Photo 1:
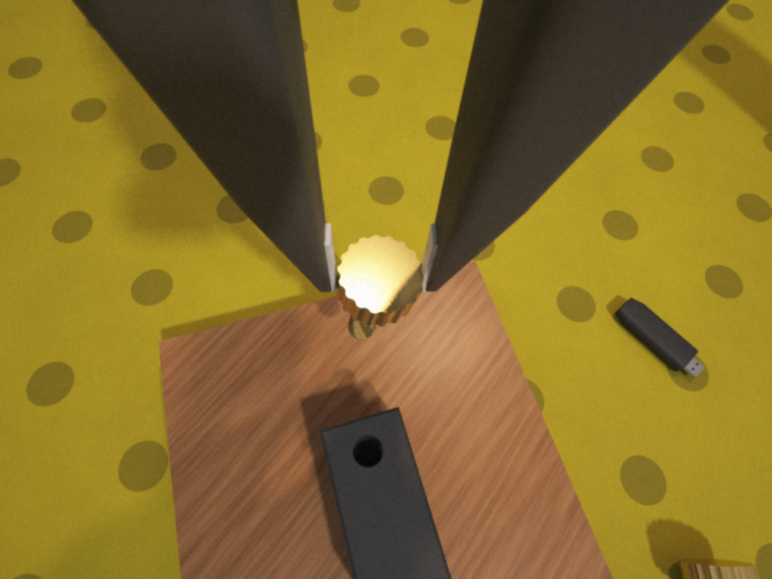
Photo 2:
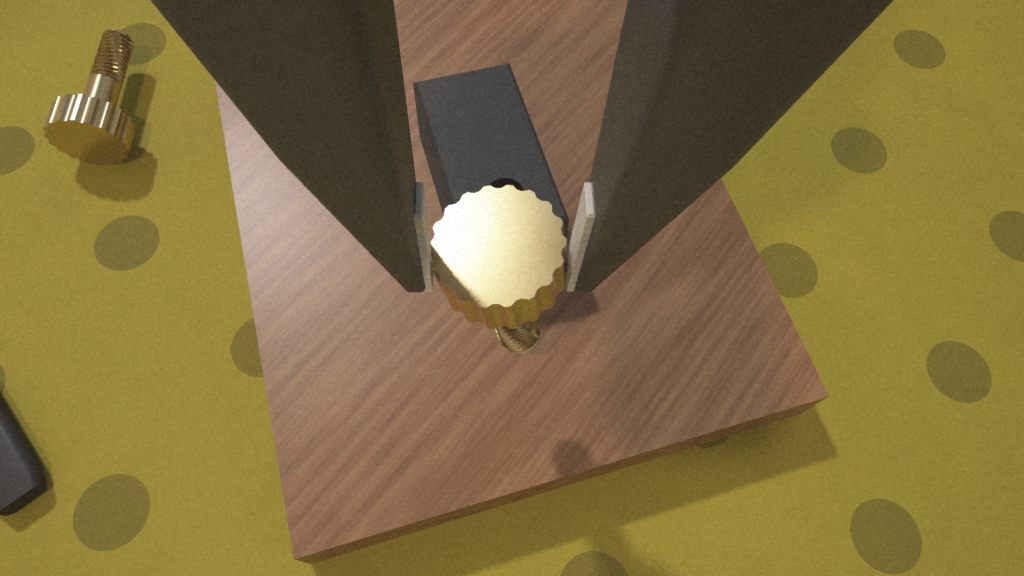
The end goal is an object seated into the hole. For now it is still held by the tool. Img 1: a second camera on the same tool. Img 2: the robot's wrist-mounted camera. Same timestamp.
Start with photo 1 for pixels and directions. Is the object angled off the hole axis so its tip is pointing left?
Yes
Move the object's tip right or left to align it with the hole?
Right
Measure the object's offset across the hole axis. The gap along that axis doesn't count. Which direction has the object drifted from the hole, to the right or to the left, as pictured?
It has drifted to the left.
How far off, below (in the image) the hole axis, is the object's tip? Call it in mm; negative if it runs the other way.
-41.5
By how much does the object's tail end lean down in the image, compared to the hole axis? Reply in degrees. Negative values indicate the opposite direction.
0.0
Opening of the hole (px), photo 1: (368, 451)
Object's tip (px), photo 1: (361, 327)
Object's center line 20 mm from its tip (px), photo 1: (369, 306)
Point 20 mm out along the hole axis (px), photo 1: (368, 444)
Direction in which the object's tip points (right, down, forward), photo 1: [-0.18, 0.41, 0.89]
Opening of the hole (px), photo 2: (505, 194)
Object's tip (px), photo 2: (519, 334)
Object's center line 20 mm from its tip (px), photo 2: (510, 299)
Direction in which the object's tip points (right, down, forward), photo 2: [0.10, 0.42, 0.90]
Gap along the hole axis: 6.7 mm
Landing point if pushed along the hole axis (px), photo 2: (518, 344)
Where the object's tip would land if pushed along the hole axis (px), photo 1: (361, 333)
